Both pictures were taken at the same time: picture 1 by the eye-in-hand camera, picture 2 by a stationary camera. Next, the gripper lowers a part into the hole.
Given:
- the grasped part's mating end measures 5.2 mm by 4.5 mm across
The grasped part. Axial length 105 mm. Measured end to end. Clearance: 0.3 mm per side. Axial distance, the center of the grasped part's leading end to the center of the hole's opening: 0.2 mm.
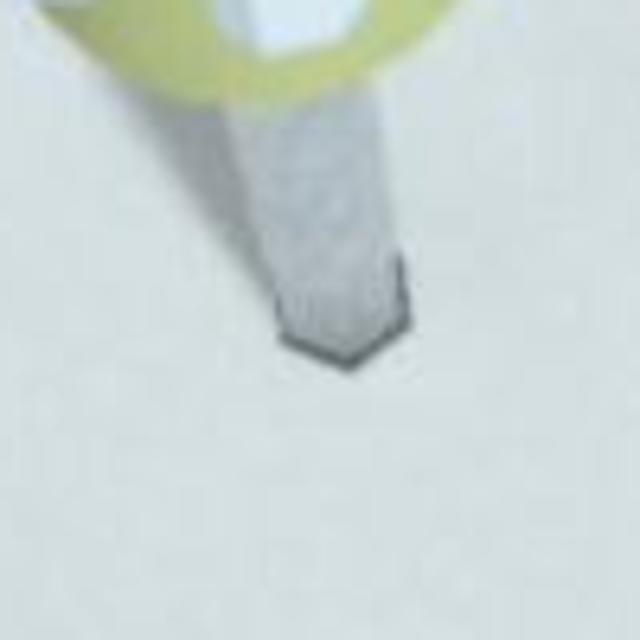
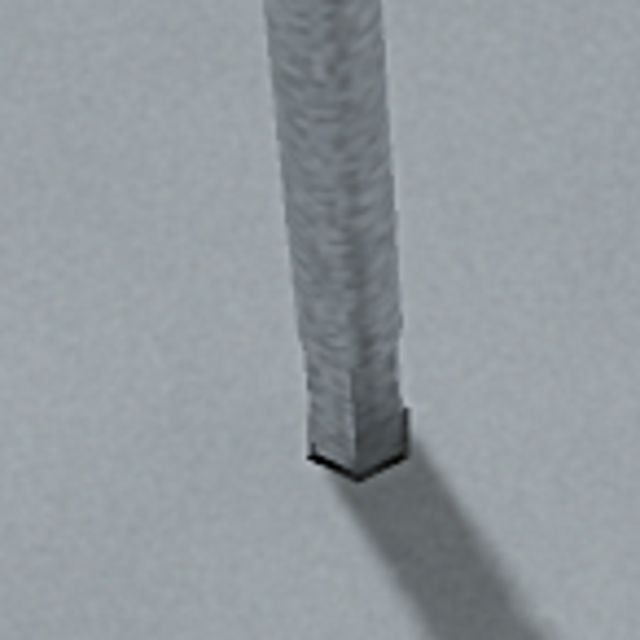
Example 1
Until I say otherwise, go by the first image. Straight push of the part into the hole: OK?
Yes. It's lined up and straight, so push it straight in.
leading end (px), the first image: (341, 296)
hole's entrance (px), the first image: (341, 299)
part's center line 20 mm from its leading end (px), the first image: (310, 147)
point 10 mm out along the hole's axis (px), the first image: (327, 230)
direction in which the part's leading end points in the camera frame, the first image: [0.05, 0.42, 0.90]
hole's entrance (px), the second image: (359, 434)
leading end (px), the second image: (358, 433)
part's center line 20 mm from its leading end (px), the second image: (339, 205)
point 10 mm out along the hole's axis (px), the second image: (349, 324)
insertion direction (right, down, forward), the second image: [-0.01, 0.50, 0.87]
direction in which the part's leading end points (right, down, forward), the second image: [-0.01, 0.50, 0.87]
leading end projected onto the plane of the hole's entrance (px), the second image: (359, 435)
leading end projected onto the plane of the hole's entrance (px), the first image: (341, 297)

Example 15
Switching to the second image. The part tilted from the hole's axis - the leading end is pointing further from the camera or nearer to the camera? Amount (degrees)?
0°
